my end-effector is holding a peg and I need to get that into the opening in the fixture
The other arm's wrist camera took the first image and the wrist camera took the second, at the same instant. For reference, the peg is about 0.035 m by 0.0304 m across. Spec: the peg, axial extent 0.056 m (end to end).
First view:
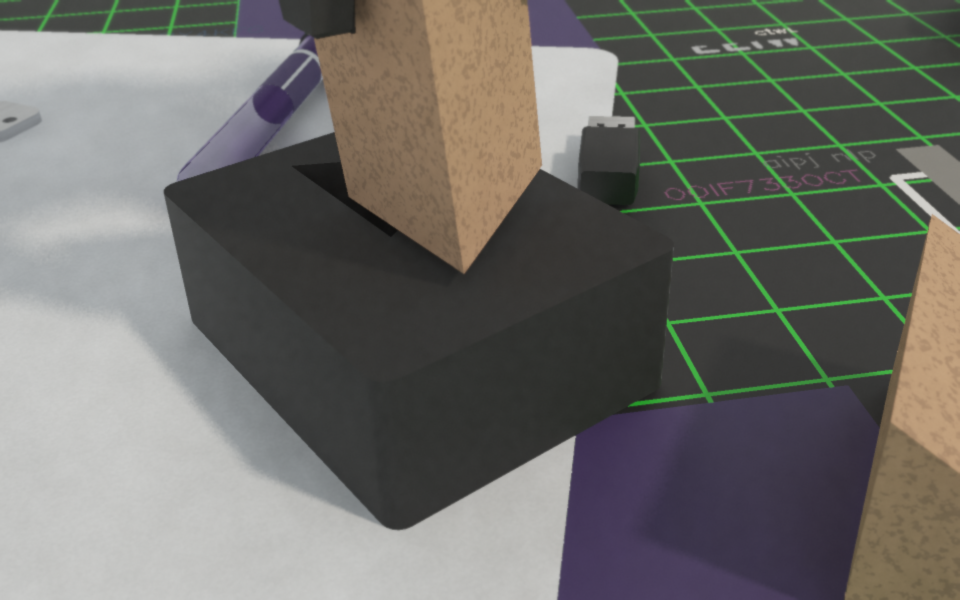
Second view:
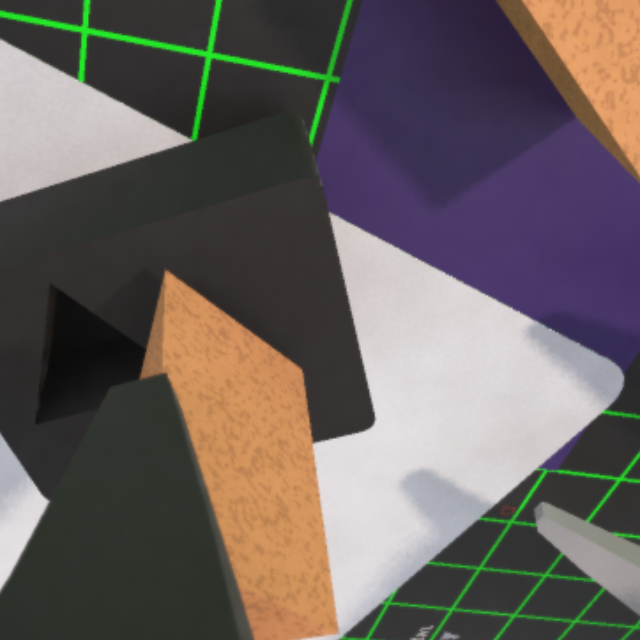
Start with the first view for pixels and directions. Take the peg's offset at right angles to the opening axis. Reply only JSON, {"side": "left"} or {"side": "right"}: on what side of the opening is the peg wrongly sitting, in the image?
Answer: {"side": "right"}
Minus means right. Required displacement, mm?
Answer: 11.5 mm
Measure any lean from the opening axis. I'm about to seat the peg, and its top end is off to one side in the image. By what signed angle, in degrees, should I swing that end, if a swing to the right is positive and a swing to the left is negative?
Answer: 5°
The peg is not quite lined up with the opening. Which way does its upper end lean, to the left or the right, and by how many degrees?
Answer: To the left, 5°
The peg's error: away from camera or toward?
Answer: Toward the camera.
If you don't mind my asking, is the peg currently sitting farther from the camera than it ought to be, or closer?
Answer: closer
